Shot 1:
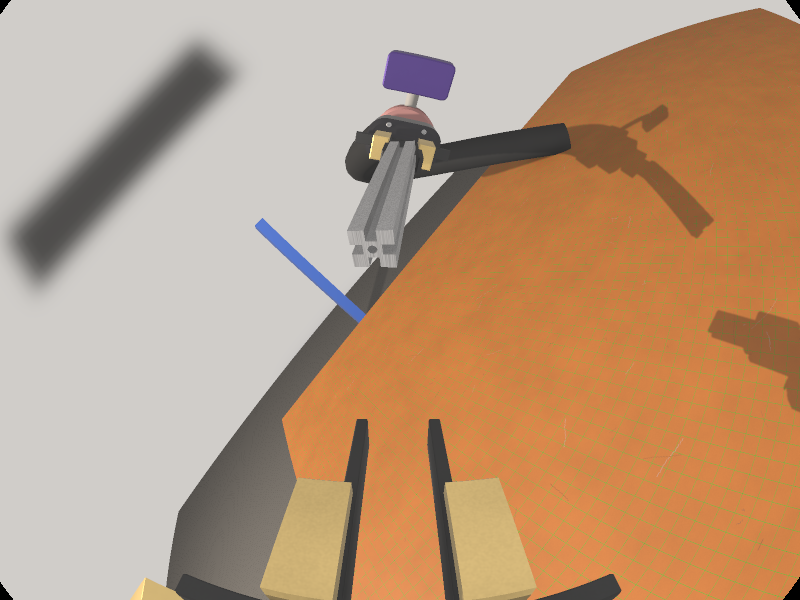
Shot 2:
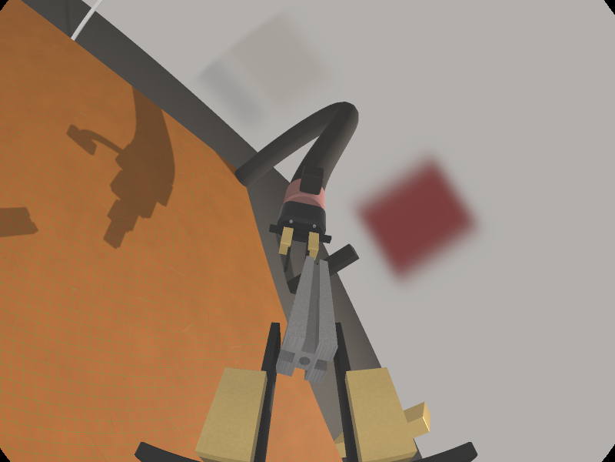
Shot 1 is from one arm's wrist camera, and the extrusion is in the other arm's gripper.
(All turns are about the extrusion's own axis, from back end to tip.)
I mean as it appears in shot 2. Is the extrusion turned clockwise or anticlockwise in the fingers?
clockwise
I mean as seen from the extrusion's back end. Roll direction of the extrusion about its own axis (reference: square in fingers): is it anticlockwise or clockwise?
clockwise
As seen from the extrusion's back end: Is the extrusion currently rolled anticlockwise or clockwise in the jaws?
clockwise
